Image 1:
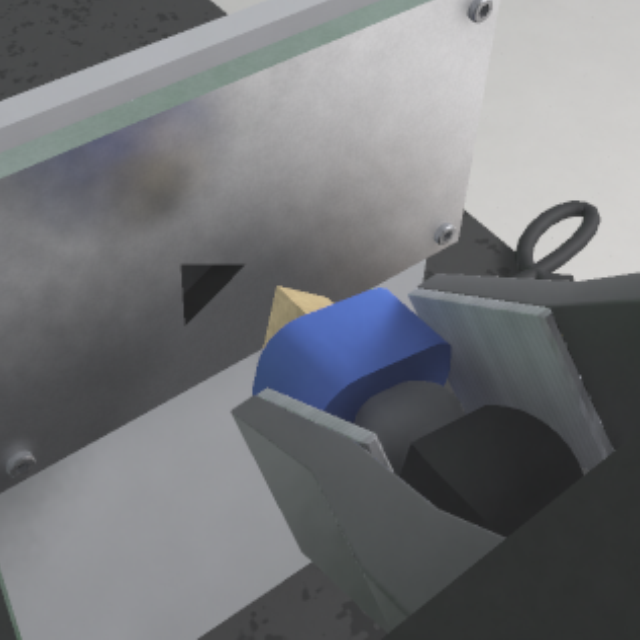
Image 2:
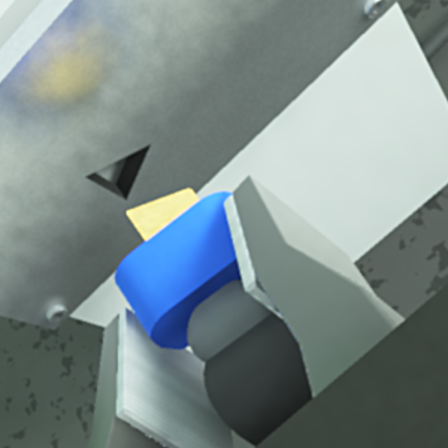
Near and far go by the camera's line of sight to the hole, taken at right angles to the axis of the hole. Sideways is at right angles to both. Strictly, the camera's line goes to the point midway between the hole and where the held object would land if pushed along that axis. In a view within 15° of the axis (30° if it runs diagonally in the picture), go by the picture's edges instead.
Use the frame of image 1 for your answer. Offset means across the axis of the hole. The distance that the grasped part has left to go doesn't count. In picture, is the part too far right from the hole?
Yes
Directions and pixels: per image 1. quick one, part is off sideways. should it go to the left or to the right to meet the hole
to the left
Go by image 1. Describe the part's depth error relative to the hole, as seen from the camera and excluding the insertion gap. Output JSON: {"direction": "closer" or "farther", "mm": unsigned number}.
{"direction": "closer", "mm": 5.8}
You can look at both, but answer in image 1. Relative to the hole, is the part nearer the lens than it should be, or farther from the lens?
Nearer
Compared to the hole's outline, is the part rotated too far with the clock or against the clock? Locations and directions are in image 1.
with
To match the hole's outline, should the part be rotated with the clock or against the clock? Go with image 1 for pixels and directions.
against
